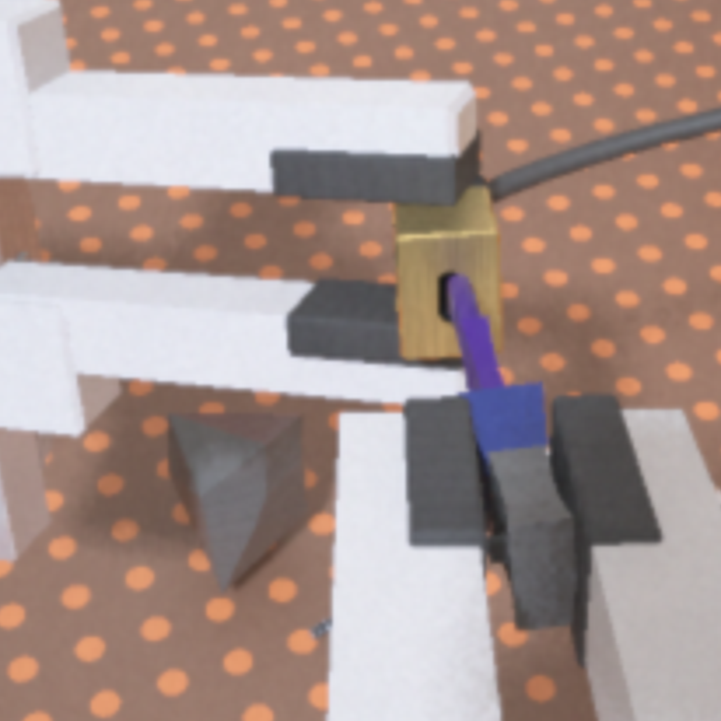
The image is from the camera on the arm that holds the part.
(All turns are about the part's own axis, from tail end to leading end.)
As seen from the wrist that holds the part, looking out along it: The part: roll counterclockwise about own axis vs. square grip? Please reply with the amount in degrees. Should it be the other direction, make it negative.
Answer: 5.2
